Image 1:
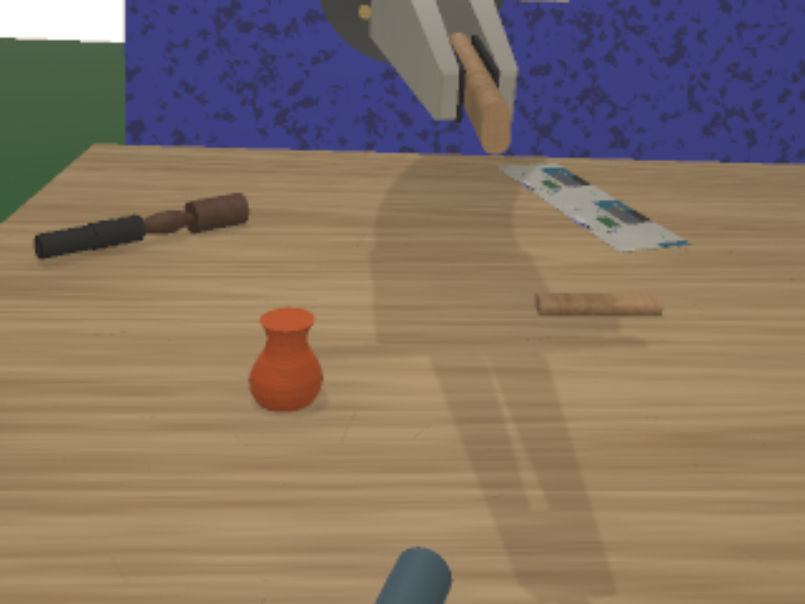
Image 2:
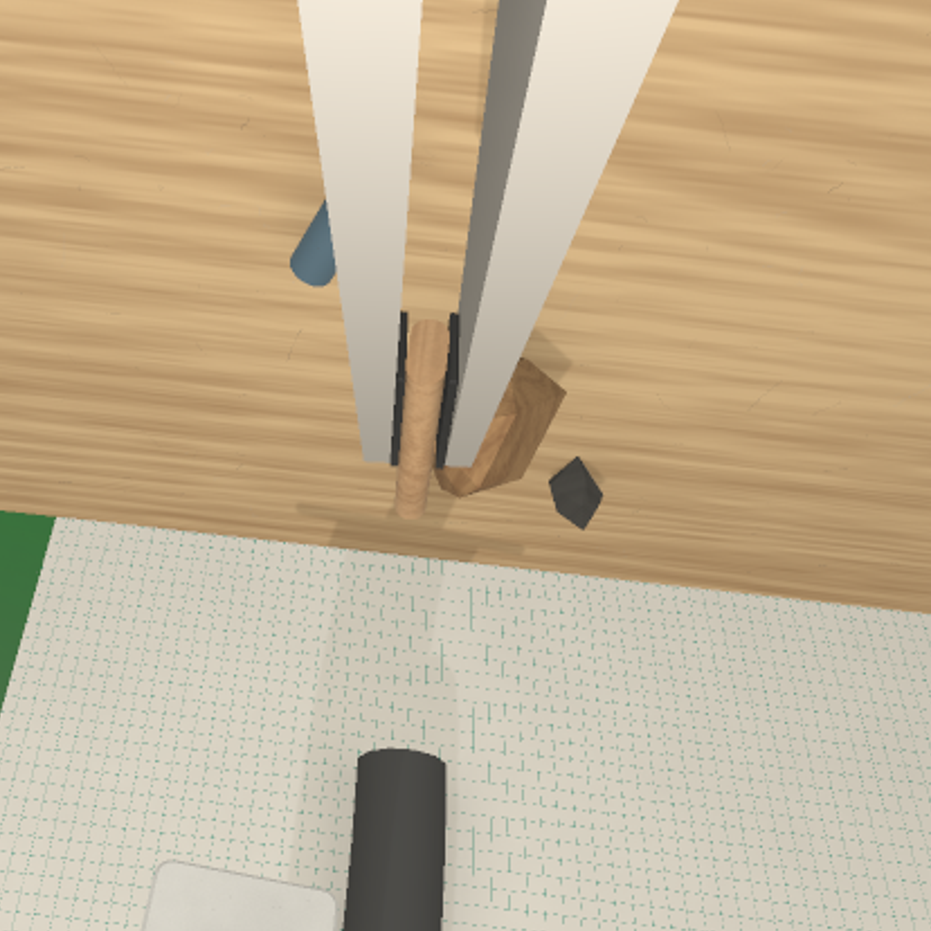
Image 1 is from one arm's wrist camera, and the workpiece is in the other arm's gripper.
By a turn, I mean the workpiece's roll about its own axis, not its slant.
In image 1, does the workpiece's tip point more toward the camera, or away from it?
toward
